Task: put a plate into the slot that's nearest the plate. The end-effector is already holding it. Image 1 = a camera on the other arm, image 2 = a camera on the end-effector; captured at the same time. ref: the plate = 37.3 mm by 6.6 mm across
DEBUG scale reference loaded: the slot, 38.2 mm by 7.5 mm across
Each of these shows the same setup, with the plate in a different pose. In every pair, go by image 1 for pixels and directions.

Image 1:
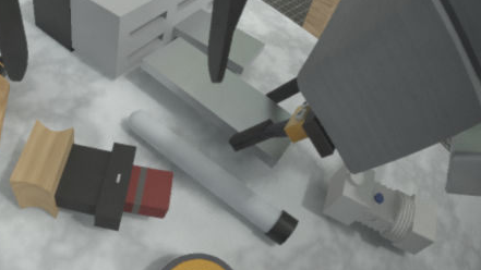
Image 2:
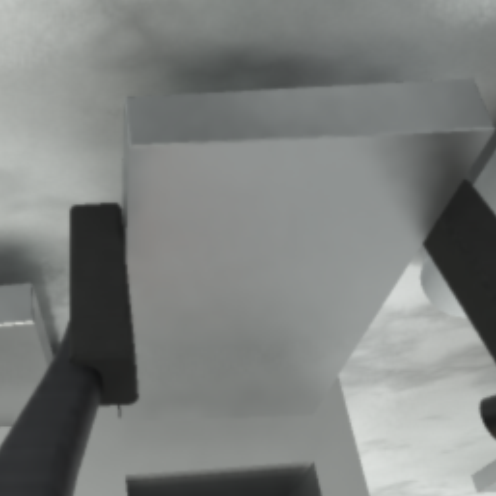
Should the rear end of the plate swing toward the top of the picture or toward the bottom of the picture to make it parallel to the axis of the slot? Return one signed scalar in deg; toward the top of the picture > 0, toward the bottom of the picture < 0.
3
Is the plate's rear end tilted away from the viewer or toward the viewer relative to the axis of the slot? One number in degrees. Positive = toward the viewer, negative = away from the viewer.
0
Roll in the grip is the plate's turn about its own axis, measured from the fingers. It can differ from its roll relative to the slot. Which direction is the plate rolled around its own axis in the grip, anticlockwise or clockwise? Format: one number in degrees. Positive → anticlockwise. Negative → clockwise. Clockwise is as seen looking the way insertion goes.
0
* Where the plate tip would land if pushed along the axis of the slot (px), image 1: [146, 42]

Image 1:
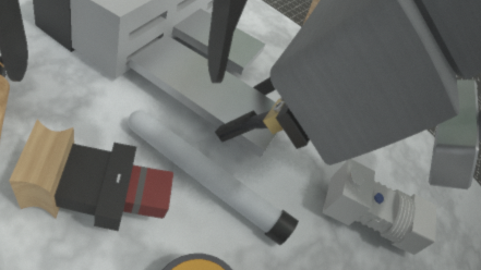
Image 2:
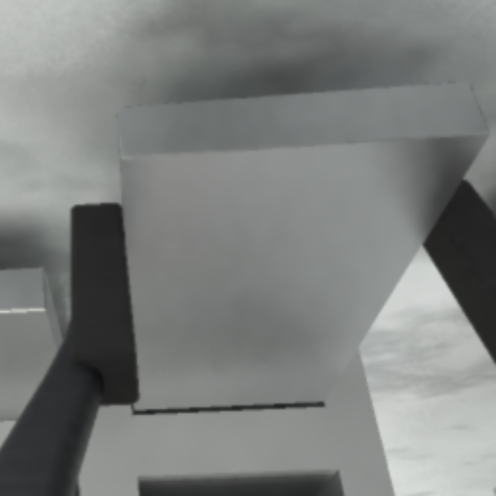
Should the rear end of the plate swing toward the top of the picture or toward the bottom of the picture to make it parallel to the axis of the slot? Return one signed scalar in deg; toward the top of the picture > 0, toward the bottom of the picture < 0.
0
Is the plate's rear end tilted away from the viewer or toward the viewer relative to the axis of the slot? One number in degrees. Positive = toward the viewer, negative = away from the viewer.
0
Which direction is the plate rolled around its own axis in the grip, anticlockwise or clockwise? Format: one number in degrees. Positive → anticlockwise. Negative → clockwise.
0
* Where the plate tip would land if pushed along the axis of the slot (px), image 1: [145, 48]

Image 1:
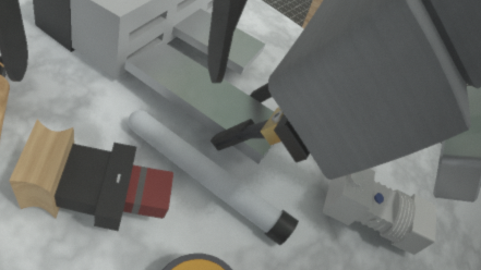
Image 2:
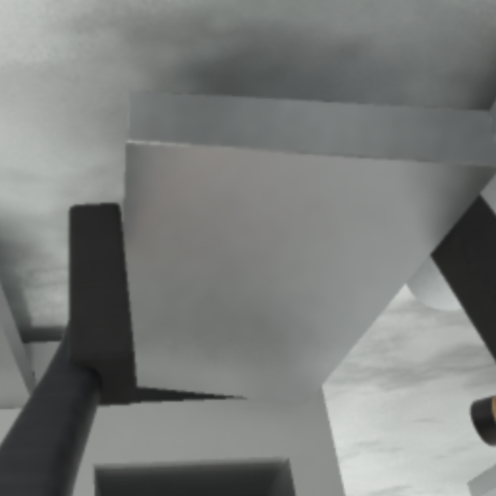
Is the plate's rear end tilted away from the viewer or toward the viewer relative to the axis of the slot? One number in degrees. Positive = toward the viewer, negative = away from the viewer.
3
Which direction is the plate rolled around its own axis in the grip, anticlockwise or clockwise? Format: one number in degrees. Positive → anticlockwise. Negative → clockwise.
-8
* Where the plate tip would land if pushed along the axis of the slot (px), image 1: [140, 51]
